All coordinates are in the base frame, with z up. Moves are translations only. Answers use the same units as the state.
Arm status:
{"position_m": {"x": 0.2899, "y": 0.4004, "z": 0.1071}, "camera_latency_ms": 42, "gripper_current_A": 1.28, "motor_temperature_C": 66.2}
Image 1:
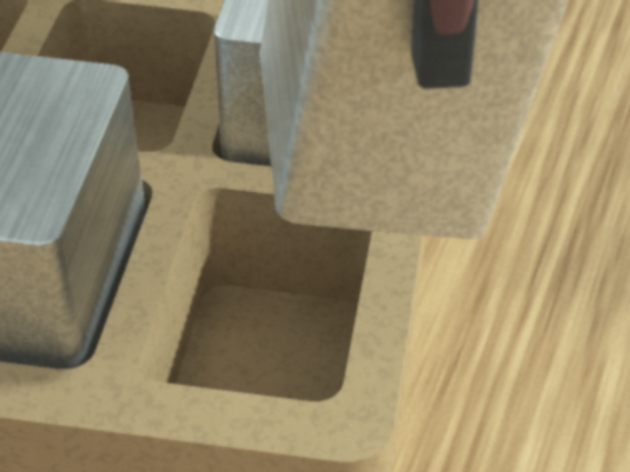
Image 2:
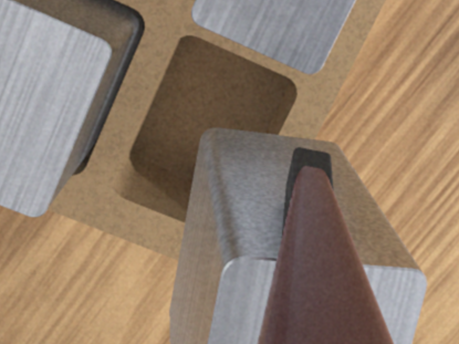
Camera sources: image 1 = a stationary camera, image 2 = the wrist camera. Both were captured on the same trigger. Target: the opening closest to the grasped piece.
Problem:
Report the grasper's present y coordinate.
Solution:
0.4004 m
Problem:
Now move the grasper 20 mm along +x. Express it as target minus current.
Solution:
{"x": 0.0200, "y": 0.0000, "z": 0.0000}
